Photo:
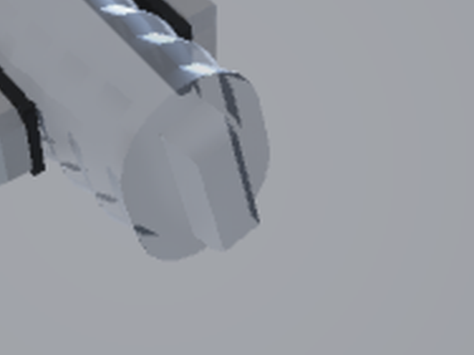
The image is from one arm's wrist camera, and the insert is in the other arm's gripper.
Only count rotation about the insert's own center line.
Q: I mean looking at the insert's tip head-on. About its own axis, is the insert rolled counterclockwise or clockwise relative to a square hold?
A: counterclockwise

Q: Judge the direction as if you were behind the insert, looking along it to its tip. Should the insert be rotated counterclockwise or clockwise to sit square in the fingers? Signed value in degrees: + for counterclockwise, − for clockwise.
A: 9

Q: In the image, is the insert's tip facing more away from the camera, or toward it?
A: toward

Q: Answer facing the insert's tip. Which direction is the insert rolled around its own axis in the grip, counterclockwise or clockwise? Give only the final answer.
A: counterclockwise
